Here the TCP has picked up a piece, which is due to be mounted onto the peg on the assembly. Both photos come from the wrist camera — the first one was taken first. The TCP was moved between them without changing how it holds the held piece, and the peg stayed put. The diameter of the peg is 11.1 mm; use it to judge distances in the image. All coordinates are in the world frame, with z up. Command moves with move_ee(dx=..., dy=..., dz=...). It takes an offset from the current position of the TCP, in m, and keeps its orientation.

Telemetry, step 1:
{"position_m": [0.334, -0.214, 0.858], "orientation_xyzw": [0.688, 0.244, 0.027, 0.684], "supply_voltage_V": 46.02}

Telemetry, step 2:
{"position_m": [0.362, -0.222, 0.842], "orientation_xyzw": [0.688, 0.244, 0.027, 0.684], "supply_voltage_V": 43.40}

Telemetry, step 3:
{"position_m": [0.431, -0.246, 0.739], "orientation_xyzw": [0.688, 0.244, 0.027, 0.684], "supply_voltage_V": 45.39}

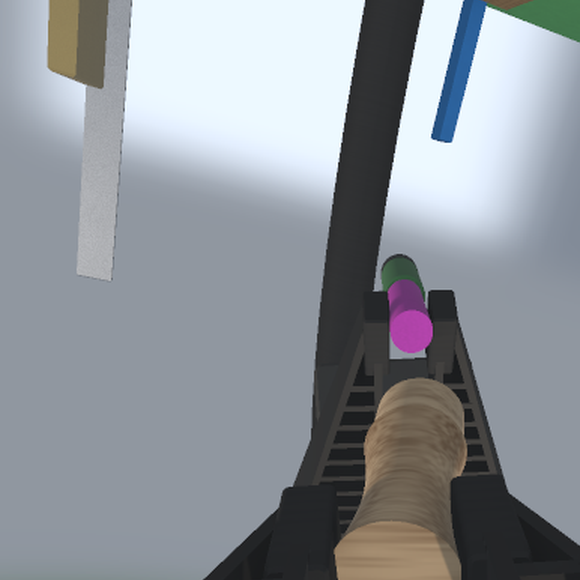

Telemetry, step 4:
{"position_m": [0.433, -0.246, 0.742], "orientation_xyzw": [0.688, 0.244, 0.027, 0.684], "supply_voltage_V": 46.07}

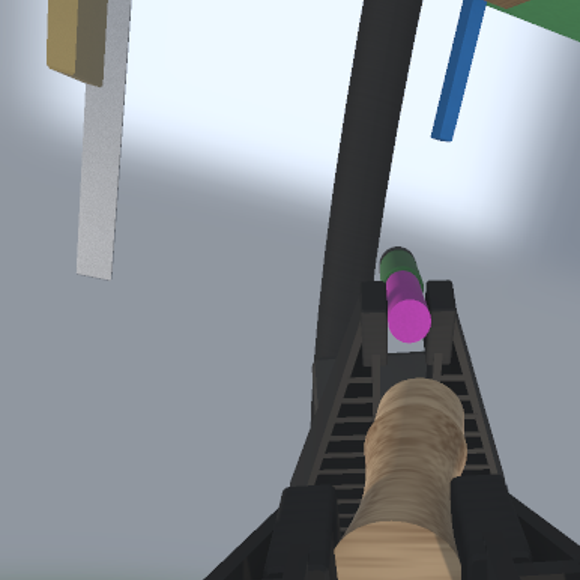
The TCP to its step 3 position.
move_ee(dx=-0.002, dy=0.000, dz=-0.003)
